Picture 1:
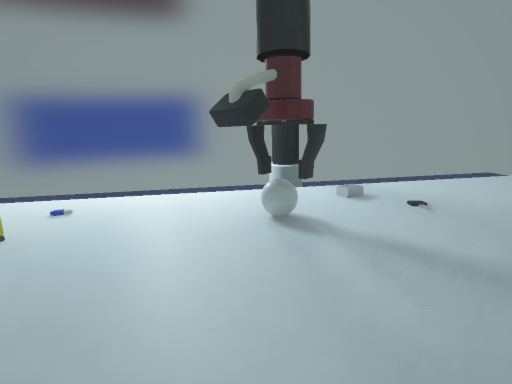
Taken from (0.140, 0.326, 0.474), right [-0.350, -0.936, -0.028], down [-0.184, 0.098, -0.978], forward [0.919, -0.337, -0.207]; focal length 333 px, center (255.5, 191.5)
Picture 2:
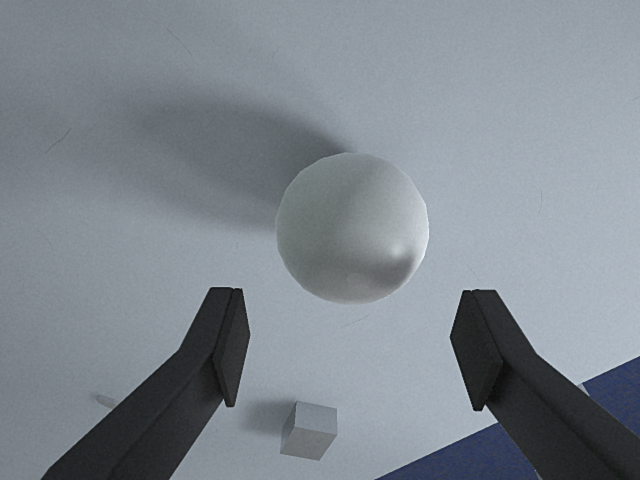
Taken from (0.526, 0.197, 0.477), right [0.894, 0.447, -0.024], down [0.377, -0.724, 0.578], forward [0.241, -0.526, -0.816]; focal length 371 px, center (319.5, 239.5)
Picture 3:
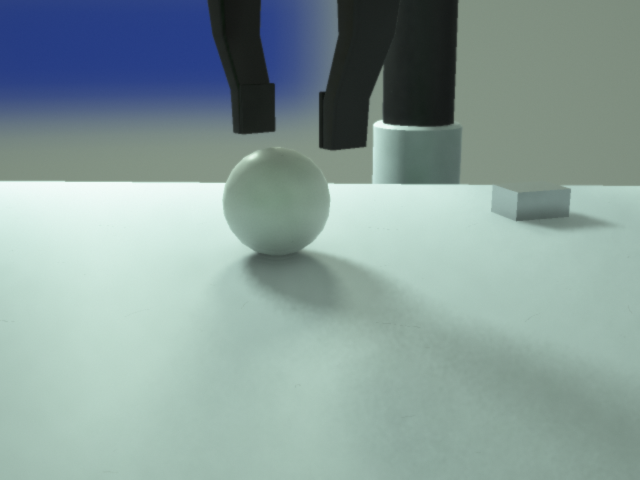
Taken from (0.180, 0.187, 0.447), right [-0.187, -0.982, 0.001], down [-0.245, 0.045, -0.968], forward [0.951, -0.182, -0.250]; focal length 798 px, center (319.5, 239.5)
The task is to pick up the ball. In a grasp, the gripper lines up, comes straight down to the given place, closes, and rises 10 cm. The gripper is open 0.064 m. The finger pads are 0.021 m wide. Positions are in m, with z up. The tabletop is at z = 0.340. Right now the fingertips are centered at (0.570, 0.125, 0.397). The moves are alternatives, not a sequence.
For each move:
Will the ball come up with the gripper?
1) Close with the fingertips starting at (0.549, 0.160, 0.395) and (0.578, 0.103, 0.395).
No
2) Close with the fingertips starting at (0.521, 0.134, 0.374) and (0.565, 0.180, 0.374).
No
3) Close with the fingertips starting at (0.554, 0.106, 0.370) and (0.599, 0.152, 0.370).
Yes
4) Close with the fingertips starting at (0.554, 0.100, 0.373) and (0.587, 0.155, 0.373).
Yes
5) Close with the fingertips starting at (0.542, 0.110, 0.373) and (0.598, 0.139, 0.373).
Yes
